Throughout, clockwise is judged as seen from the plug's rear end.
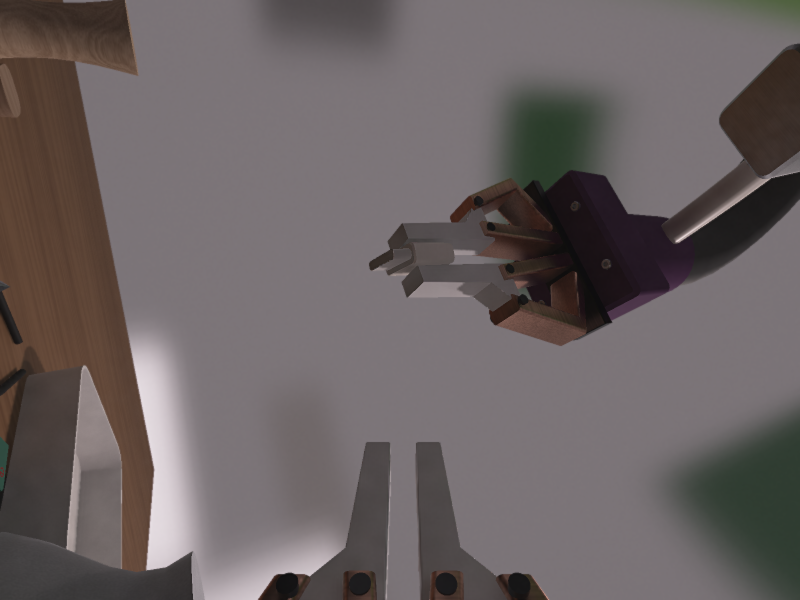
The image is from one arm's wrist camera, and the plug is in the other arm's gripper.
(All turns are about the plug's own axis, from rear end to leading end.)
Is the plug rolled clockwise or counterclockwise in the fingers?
counterclockwise
